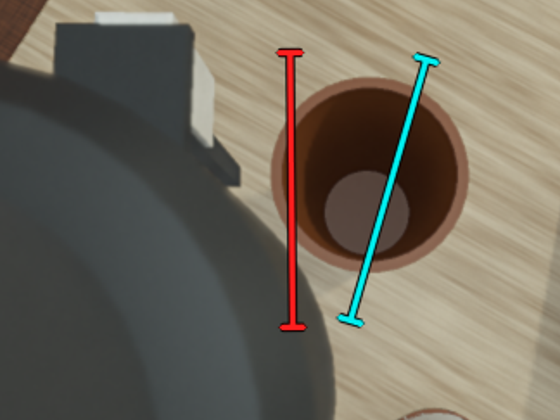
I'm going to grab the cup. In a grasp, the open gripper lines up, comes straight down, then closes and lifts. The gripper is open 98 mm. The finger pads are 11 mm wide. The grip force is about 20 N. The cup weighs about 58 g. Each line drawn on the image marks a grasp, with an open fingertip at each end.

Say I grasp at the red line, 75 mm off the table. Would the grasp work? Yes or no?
No
